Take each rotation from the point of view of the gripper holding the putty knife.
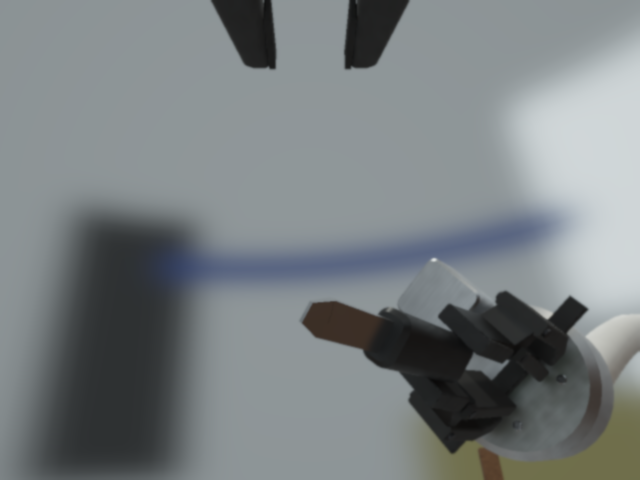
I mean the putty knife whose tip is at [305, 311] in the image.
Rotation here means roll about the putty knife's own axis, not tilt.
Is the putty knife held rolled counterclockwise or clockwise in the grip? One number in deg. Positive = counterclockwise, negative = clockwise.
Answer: -13
